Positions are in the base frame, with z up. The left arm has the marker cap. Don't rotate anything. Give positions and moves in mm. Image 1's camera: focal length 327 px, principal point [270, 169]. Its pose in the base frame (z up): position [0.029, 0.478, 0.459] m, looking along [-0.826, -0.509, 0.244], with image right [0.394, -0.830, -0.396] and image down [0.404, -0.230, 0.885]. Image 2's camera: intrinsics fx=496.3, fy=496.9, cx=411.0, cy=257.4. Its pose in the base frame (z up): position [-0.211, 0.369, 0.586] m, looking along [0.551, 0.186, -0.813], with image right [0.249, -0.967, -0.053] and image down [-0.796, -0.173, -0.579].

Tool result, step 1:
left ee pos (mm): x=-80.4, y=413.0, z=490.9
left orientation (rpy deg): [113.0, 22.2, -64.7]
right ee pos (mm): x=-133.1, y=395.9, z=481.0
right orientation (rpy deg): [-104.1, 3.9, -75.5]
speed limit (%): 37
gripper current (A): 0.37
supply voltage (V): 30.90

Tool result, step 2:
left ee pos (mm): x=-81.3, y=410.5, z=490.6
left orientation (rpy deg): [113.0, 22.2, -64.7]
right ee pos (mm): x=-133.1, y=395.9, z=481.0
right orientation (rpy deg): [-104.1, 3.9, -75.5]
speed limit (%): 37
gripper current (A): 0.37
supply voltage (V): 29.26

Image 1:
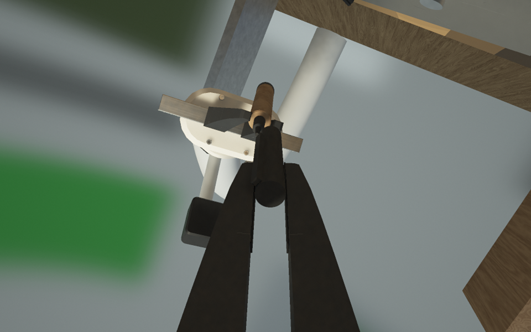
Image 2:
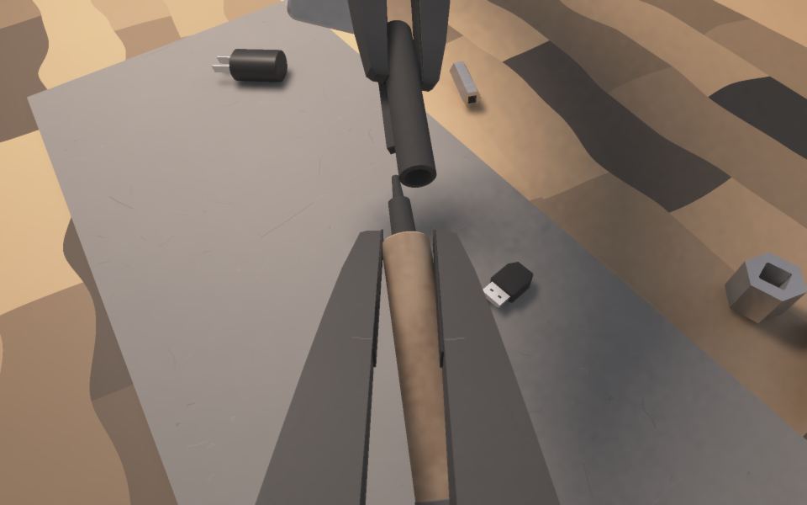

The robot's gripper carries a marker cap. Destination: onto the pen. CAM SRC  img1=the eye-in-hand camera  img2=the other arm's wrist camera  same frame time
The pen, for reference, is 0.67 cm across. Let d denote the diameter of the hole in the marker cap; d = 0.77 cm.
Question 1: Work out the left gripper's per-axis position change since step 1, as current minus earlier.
x=-0.9, y=-2.5, z=-0.3
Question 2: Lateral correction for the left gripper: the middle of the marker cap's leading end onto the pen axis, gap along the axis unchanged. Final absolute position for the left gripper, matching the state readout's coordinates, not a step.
x=-84.2, y=416.3, z=493.0
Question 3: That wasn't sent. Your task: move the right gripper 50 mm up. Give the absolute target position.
x=-133.1, y=395.9, z=531.0
